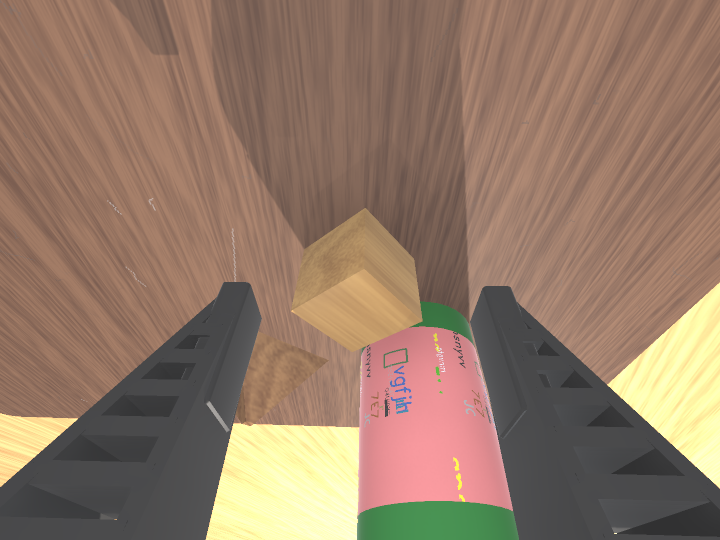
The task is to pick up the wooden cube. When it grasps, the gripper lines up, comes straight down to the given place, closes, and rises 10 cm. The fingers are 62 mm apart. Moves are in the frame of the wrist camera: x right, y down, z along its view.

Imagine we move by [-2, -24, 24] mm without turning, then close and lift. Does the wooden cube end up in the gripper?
No

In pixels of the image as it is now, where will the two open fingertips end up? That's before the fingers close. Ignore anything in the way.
[272, 228] and [446, 230]

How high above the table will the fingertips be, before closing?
11 mm
